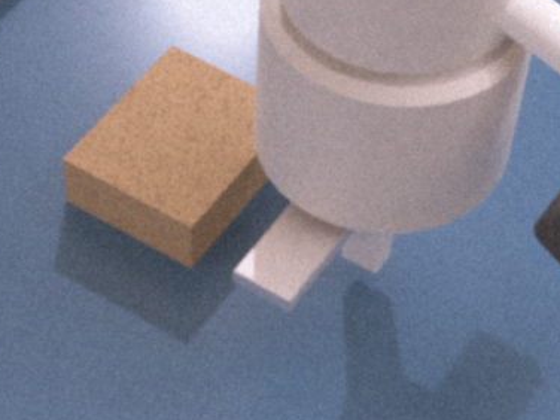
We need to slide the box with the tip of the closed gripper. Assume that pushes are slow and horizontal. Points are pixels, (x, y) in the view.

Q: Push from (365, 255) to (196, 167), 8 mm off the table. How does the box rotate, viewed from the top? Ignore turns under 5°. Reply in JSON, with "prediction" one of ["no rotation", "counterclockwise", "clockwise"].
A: {"prediction": "no rotation"}

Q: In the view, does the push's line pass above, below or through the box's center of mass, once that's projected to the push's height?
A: Through it

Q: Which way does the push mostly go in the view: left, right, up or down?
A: left
